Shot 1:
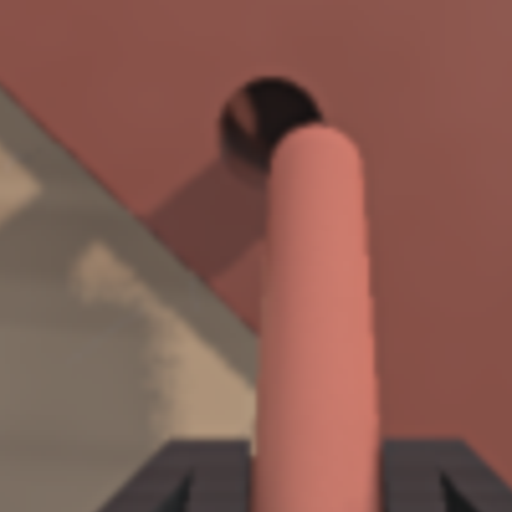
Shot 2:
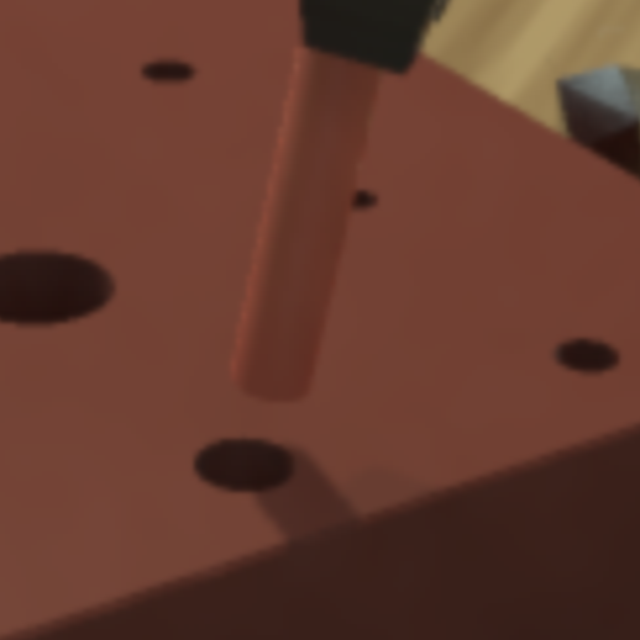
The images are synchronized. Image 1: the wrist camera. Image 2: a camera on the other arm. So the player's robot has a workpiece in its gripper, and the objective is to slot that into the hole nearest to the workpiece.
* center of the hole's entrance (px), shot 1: (271, 133)
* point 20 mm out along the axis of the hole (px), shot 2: (251, 205)
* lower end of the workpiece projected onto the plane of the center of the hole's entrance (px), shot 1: (316, 147)
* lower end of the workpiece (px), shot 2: (270, 379)
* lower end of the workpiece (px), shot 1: (316, 171)
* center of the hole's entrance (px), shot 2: (245, 464)
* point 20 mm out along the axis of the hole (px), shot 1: (256, 237)
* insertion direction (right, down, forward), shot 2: [-0.01, 0.89, 0.46]
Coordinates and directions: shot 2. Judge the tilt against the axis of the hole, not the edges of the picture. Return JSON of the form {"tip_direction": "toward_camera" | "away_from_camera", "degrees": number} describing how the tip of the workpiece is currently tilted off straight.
{"tip_direction": "away_from_camera", "degrees": 2}
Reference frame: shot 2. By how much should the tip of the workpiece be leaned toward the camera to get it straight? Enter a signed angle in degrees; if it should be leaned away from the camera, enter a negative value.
2°
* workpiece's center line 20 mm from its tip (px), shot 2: (326, 125)
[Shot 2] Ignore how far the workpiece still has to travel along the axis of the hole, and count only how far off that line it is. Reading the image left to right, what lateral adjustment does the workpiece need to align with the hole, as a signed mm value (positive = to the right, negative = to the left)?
-1.6 mm
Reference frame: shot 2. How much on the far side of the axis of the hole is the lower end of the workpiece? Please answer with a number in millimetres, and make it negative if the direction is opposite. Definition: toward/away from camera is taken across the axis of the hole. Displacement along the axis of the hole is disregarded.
2.7
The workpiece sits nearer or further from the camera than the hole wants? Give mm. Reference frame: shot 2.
Further, 2.7 mm.
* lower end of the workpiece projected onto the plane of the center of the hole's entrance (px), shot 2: (268, 444)
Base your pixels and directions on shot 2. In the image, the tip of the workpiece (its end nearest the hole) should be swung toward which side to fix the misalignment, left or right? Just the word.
right
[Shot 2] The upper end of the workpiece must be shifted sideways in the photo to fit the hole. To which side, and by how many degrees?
Left, 9°
